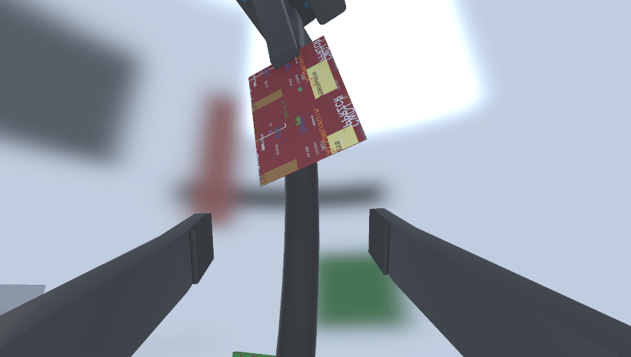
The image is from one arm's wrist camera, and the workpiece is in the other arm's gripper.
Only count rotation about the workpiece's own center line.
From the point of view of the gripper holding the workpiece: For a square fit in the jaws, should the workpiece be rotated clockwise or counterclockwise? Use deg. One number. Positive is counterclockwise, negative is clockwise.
-5
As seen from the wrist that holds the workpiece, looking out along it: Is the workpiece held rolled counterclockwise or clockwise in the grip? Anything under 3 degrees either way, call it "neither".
counterclockwise
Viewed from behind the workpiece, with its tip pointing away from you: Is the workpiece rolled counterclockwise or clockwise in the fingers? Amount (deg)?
counterclockwise, 5 degrees
